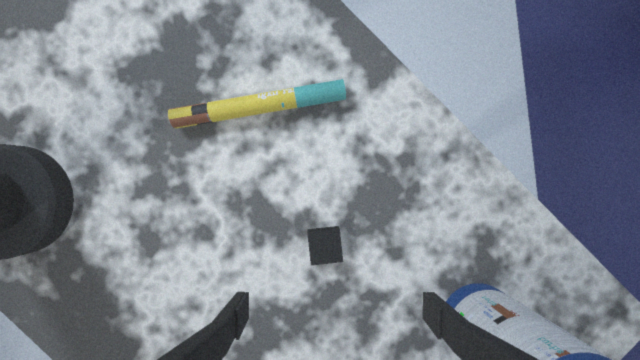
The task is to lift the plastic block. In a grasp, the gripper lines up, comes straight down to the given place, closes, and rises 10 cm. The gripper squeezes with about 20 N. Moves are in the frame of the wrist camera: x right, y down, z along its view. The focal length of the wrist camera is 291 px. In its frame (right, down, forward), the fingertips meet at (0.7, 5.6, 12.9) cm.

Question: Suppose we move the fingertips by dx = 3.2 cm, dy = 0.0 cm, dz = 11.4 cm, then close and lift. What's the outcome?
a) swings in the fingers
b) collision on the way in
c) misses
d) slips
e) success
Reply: b

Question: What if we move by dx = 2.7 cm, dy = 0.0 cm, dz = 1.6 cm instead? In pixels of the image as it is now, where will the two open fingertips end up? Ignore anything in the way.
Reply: (310, 291) and (465, 291)

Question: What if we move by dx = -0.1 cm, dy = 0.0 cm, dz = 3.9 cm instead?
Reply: (263, 275) and (396, 276)

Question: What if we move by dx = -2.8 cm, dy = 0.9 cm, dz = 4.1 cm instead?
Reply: (218, 289) and (350, 290)

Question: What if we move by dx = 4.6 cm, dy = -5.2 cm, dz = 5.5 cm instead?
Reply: (342, 184) and (464, 185)

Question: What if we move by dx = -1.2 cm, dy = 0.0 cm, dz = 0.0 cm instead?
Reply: (222, 305) and (396, 305)

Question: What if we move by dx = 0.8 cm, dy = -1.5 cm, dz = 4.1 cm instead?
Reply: (279, 248) and (410, 248)

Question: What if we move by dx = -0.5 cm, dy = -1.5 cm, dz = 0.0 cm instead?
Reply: (238, 271) and (411, 272)
